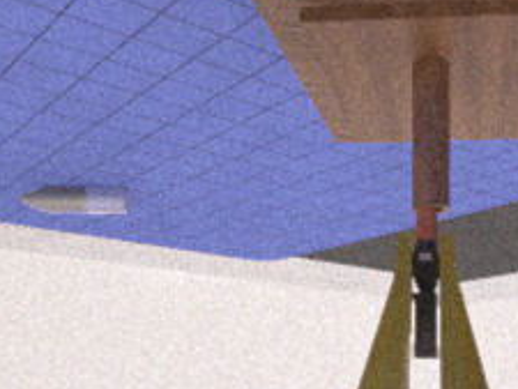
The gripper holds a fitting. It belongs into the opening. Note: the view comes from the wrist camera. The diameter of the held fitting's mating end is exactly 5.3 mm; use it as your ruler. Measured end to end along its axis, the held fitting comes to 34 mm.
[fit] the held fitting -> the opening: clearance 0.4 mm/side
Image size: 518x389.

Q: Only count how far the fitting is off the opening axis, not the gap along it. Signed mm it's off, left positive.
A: 1 mm
